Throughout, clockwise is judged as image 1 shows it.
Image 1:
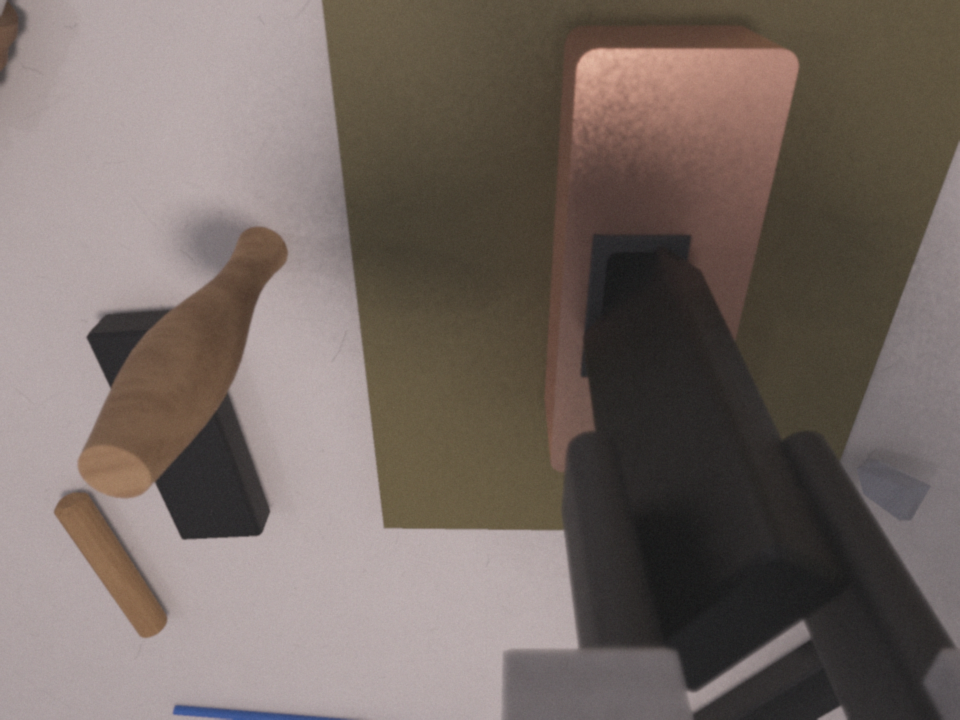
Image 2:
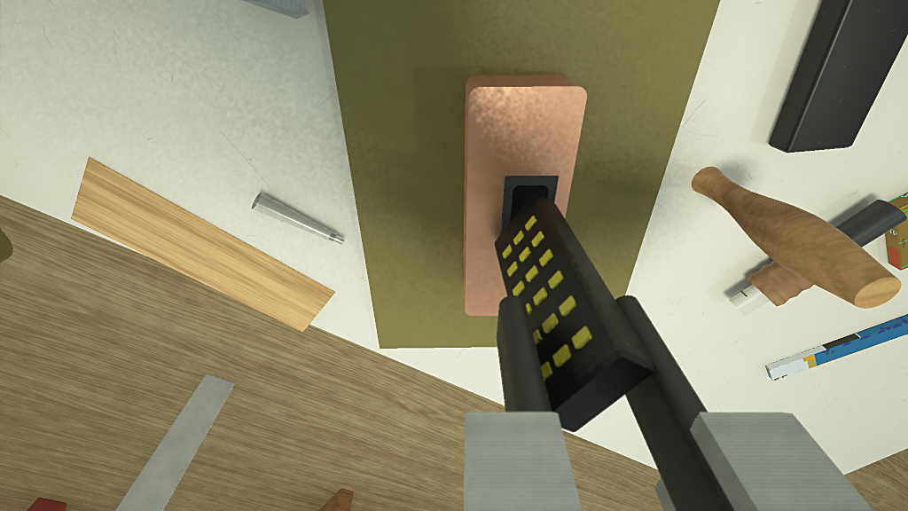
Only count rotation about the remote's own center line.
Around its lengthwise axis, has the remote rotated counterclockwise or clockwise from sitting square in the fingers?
Clockwise

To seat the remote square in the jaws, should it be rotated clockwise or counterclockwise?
Counterclockwise

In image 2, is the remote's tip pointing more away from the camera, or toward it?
Away
